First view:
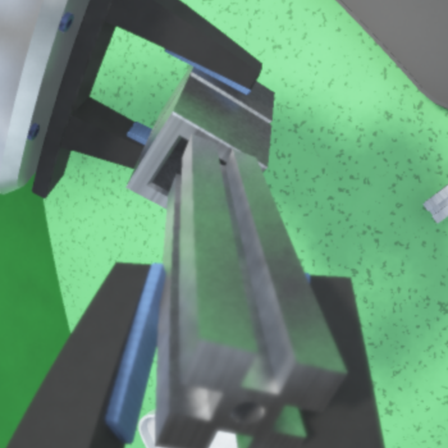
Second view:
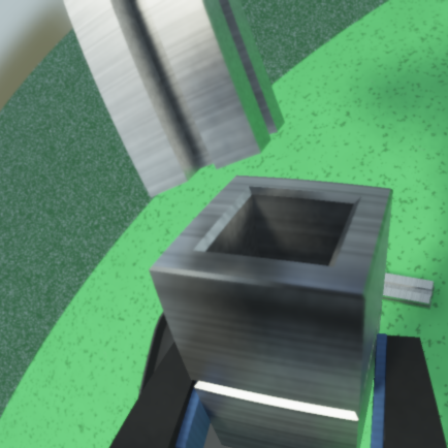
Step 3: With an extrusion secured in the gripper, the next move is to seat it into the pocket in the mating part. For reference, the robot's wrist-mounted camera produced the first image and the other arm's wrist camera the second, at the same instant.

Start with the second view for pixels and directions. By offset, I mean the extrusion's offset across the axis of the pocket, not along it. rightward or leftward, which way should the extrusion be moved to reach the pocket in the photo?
rightward
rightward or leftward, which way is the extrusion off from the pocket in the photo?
leftward
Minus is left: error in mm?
-7.1 mm
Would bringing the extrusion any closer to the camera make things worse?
No
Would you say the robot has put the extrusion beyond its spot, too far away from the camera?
Yes
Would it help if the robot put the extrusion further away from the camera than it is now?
No
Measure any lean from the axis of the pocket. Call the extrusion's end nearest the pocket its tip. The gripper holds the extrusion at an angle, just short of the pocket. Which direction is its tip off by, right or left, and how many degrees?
Right, 17 degrees
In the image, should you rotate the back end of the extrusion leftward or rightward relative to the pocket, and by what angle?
Rightward, 17°
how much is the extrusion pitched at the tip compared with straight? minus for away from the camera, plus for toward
+9°
